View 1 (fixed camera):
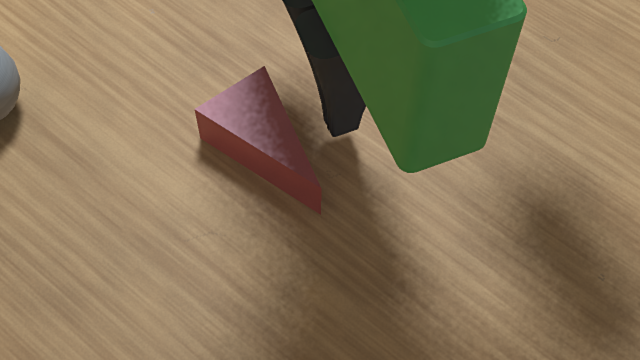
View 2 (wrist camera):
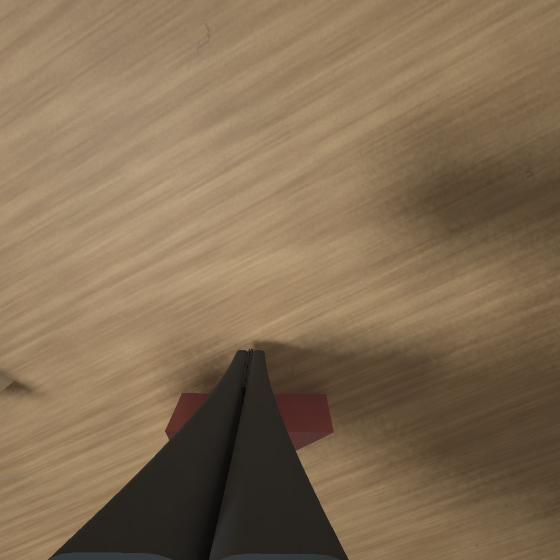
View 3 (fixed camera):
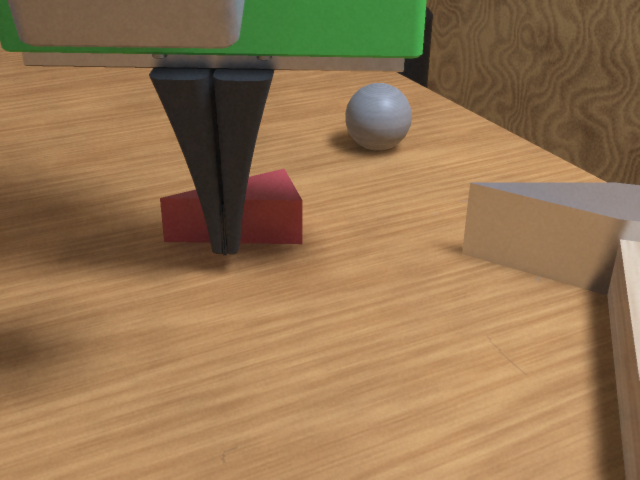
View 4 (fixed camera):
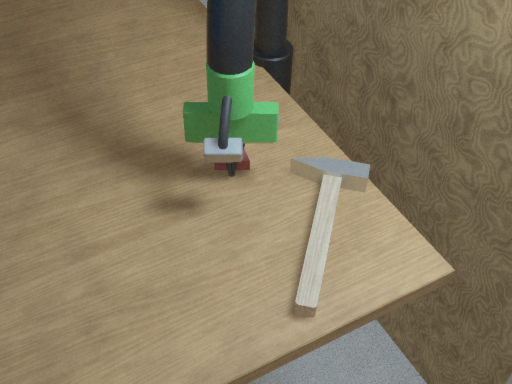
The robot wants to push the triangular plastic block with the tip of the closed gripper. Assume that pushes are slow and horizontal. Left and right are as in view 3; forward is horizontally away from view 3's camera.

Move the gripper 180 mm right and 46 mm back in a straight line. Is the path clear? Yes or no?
No
